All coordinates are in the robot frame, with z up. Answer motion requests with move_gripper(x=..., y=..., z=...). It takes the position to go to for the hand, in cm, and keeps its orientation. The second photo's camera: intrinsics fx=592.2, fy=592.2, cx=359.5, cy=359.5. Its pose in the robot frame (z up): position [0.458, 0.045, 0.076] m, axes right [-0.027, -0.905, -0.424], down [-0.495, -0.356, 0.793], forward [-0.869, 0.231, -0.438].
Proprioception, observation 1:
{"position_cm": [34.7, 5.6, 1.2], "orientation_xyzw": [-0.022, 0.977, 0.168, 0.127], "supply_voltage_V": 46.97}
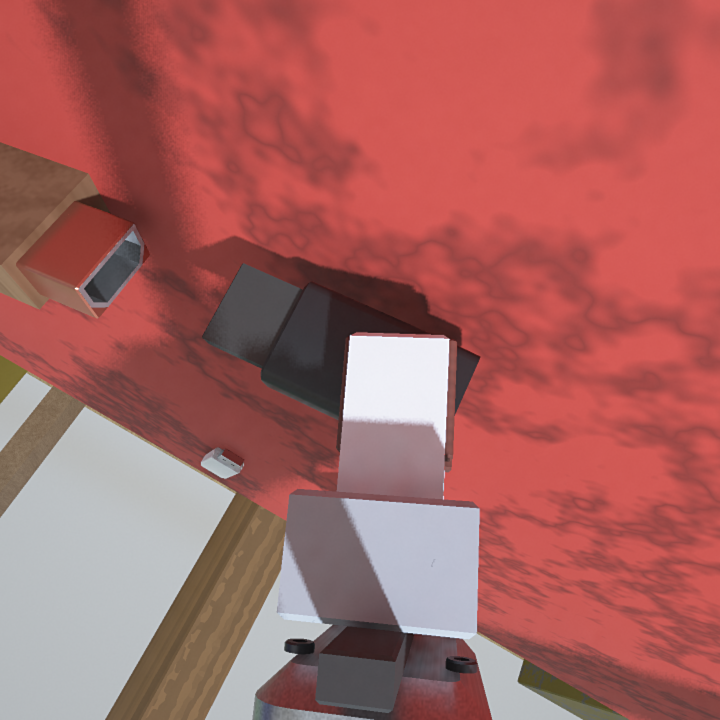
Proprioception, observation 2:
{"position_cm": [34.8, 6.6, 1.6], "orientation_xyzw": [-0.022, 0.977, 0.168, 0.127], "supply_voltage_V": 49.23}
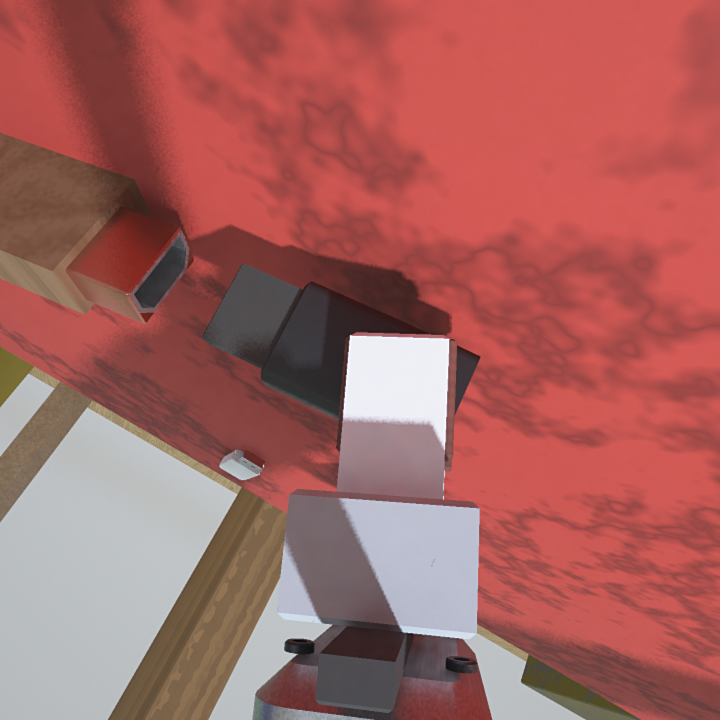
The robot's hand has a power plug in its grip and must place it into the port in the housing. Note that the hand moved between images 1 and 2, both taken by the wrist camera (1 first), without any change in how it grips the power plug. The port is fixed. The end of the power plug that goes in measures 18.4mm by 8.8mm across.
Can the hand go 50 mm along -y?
move_gripper(x=34.8, y=1.6, z=1.6)
